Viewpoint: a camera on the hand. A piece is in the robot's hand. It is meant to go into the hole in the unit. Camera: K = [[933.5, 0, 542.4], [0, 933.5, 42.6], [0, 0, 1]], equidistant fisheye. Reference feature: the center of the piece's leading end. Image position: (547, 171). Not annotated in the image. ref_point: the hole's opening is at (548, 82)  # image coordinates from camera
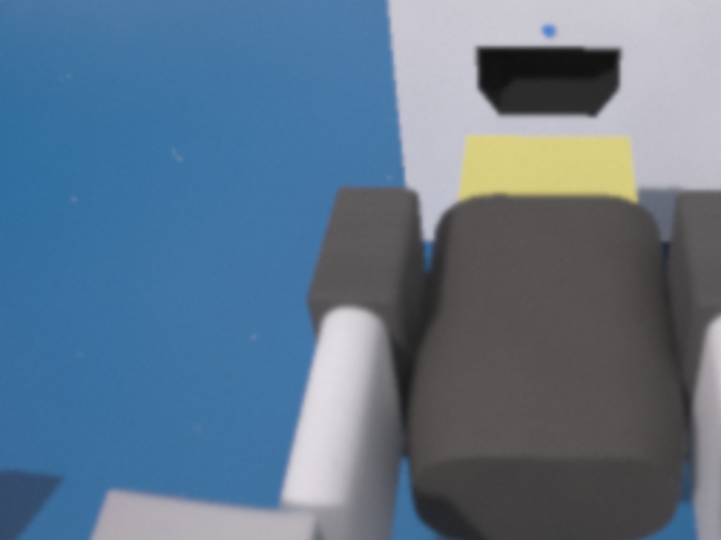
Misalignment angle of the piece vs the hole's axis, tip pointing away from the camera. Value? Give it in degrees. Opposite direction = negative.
0.0

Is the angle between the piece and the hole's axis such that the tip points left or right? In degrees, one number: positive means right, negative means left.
0.0

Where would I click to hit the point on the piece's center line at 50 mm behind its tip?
(545, 501)

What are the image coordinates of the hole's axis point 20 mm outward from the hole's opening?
(547, 163)

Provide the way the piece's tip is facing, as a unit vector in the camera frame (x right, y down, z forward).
[0.01, -0.50, 0.87]

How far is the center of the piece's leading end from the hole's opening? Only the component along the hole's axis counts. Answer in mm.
21 mm

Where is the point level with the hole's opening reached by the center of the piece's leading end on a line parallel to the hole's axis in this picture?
(548, 83)

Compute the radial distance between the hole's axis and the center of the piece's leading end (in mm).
0 mm
